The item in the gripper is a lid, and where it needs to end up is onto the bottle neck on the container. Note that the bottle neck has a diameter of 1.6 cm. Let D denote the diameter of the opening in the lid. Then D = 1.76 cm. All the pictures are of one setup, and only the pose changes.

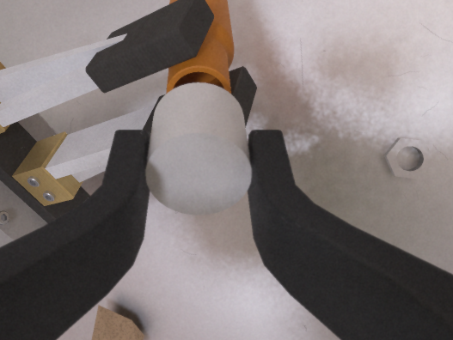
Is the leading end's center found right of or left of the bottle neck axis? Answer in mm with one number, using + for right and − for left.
0
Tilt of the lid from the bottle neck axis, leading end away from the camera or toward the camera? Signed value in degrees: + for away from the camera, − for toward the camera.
0
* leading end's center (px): (198, 122)
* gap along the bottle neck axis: 12 mm

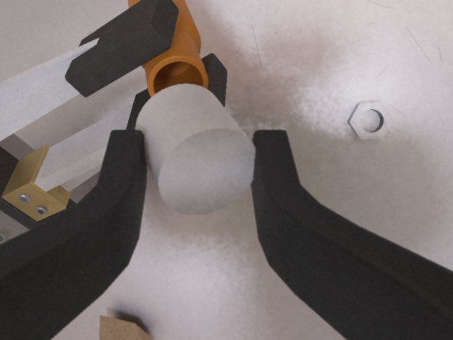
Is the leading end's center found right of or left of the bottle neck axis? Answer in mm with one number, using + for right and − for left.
-2
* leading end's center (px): (179, 124)
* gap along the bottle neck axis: 20 mm
